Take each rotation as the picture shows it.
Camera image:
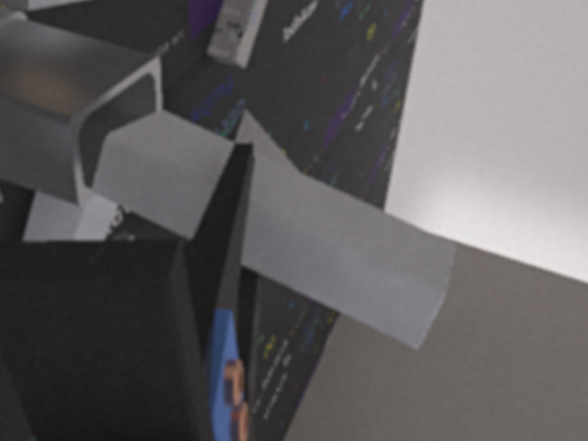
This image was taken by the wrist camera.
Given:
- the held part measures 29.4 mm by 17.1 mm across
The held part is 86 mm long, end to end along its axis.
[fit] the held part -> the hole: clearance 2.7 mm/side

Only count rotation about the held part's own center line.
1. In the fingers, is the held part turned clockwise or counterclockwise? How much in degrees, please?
clockwise, 16°
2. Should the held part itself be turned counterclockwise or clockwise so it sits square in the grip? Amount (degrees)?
counterclockwise, 16°
